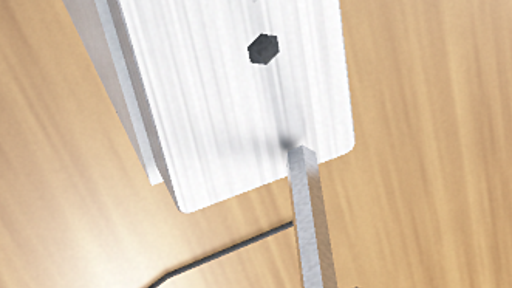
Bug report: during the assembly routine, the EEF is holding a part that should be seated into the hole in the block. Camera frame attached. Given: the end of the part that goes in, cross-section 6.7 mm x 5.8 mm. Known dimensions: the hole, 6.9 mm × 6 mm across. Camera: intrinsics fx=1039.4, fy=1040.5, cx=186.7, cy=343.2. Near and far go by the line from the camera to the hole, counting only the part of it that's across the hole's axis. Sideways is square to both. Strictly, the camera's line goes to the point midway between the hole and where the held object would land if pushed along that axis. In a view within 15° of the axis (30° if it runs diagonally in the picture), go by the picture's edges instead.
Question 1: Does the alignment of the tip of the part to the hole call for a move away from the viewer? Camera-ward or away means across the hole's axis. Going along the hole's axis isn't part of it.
No

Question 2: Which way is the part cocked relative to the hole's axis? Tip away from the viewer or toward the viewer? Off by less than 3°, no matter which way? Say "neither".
Away

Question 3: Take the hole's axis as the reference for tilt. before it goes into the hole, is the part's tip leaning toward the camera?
no

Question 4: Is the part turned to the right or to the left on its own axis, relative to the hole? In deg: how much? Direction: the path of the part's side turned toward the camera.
Right, 13°

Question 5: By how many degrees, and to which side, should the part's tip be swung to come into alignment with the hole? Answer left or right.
14 degrees, left

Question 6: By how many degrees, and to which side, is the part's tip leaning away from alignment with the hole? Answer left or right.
14 degrees, right
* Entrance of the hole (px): (263, 49)
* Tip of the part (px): (300, 157)
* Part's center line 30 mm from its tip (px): (313, 249)
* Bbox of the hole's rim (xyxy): [247, 33, 279, 64]
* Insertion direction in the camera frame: [-0.30, -0.67, 0.67]
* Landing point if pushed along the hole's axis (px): (297, 152)
